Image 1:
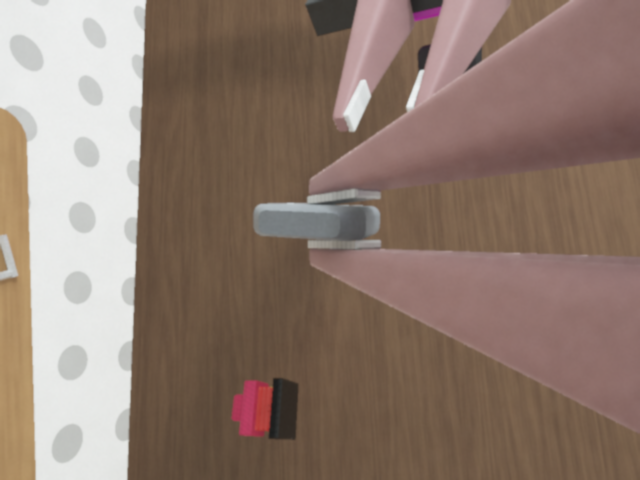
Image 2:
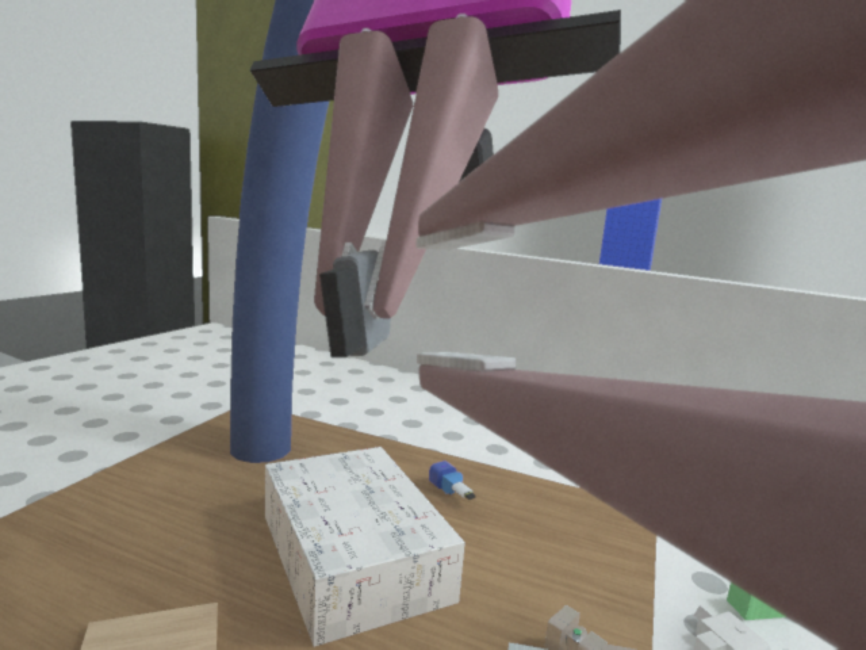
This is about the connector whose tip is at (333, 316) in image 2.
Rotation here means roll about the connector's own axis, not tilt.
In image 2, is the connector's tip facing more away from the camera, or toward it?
toward
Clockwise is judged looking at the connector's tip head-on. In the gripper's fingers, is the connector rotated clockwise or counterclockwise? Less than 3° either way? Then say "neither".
counterclockwise
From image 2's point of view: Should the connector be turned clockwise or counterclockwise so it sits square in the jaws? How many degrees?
clockwise, 4°
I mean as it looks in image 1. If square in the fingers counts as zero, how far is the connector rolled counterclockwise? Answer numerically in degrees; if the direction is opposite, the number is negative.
-4
